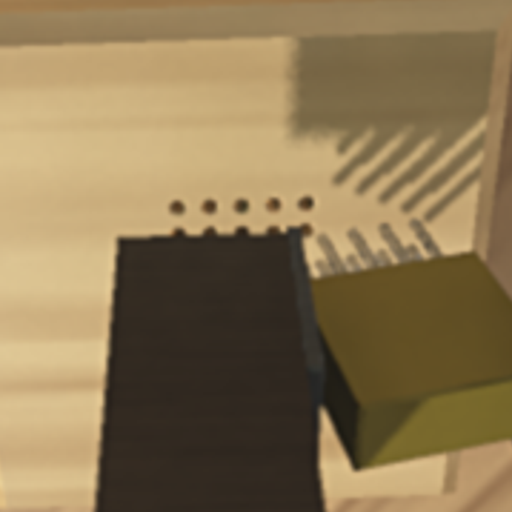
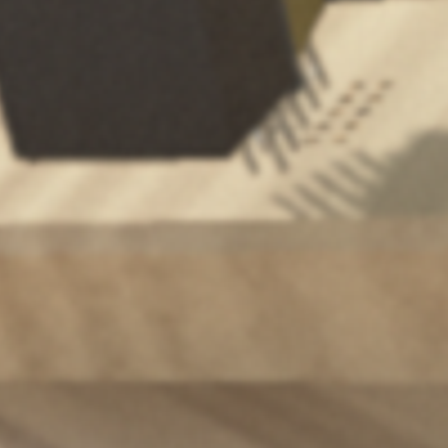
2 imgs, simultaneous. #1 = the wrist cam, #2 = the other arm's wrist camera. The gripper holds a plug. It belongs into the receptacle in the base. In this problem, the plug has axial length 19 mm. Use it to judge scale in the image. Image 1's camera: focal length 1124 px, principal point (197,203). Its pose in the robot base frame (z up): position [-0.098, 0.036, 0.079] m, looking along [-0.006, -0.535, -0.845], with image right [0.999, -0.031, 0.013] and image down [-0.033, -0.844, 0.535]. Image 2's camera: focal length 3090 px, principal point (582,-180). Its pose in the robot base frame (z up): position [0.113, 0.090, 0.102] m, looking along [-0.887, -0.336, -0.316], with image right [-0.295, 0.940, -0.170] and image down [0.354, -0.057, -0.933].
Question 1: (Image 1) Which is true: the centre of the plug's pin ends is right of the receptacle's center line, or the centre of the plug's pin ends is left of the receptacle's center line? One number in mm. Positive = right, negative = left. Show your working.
Tip at (351,245), receptacle at (242,219)
Gap along the axis ≈ 2.6 mm
Pushed straight in, it lands at (347,227)
Its miss has a component of 102.5 px right
Scale that way ≈ 12.61 px/mm
Offset = 102.5 / 12.61 = 8.1 mm
Answer: 8.1
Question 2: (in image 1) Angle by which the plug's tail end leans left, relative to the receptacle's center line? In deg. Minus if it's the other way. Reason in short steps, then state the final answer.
Tip at (351,245)
10 mm back along its center line: (401,328)
If it were straight, that would be at (370,326)
The difference has a component of 31.7 px right
At about 14.29 px/mm, that's 31.7 / 14.29 = 2.2 mm
Its tail end leans asin(2.2 / 10) = 13° that way, so its tip points left
Answer: -13
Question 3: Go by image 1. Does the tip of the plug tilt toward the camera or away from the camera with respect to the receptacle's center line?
Toward
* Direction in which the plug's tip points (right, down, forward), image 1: [-0.25, -0.55, 0.80]
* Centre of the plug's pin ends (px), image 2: (291,129)
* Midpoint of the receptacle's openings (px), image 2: (349,111)
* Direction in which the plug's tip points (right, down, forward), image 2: [0.28, 0.82, 0.50]
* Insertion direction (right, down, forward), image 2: [0.17, 0.93, 0.32]
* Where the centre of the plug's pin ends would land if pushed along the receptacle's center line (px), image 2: (297,158)
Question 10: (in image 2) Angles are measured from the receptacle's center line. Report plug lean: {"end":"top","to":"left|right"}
{"end":"top","to":"left"}
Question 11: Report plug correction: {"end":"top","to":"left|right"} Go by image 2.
{"end":"top","to":"right"}
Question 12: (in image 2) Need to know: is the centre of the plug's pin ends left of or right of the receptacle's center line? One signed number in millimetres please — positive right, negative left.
-4.8
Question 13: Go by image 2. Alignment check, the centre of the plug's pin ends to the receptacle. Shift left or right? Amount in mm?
Right, 4.8 mm
